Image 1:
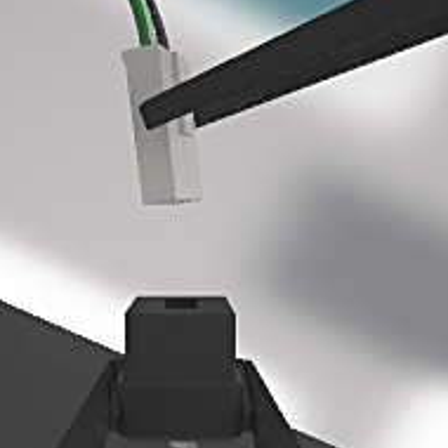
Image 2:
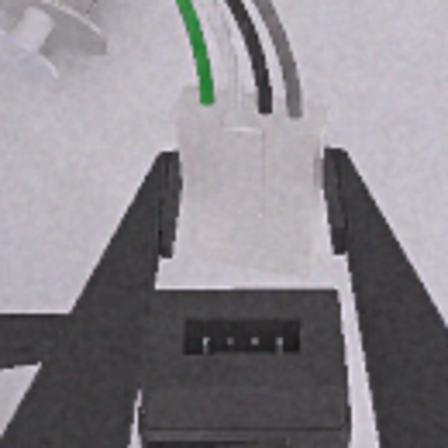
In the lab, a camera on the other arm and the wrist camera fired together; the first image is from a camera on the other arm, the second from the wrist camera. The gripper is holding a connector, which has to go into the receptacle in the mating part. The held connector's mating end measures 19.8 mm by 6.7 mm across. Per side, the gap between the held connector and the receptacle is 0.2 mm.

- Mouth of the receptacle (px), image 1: (180, 303)
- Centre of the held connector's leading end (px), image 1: (174, 202)
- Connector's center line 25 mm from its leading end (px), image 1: (159, 73)
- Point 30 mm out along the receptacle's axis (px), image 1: (179, 151)
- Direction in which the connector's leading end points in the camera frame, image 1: [0.12, 0.98, 0.17]
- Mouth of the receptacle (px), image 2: (242, 336)
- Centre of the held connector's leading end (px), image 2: (252, 254)
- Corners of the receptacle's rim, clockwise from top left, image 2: (183, 319), (301, 318), (303, 353), (181, 354)
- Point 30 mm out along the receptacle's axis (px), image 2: (238, 217)
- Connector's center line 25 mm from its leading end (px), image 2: (251, 125)
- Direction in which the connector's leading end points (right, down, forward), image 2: [0.03, 0.79, 0.61]
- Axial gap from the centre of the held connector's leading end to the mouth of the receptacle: 20 mm
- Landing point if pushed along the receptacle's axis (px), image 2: (254, 330)
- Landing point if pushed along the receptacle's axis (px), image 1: (174, 302)

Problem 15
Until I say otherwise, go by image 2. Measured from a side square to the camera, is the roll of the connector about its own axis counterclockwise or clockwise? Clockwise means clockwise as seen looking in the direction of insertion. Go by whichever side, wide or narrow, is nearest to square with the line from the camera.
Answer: Clockwise

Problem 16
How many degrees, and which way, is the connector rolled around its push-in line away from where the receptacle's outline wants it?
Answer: 16° clockwise.

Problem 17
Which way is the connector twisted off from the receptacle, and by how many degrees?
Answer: Clockwise, 16°

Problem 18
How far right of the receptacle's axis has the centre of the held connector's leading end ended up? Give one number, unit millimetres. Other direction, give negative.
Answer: +2

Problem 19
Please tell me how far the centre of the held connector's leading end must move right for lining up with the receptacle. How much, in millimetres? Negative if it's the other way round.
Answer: -2

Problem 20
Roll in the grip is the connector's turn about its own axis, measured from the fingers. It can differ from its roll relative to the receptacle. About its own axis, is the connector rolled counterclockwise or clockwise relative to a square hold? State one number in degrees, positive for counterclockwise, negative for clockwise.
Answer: -16

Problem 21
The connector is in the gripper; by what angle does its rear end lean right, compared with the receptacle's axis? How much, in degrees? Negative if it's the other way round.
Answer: 0

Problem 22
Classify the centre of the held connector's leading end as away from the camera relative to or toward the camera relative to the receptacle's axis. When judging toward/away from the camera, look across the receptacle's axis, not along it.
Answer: Away

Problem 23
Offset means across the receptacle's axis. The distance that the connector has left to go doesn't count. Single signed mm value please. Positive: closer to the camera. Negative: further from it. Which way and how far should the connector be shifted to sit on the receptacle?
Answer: 1

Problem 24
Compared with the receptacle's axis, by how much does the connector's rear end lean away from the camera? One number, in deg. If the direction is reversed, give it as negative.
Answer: +7

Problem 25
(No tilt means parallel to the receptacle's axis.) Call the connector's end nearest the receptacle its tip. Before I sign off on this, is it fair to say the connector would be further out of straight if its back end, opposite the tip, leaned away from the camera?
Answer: Yes

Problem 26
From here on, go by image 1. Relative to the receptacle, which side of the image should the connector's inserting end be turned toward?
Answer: Left

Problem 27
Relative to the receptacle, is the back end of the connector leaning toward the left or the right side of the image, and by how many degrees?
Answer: Toward the left side, 7 degrees
